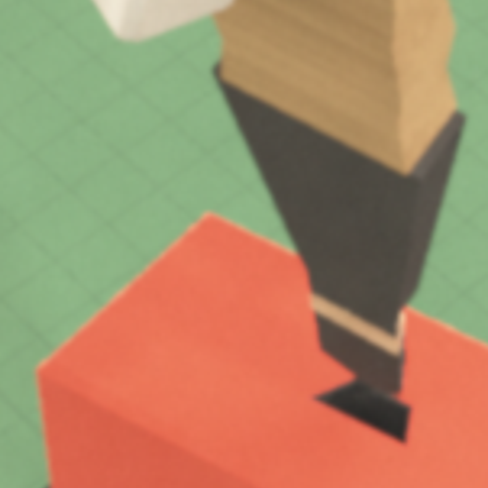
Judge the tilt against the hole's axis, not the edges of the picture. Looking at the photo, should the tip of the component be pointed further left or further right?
It should be pointed further left.

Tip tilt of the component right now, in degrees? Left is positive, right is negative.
-4°

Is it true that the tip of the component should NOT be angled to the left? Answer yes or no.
no

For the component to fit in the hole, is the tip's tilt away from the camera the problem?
Yes
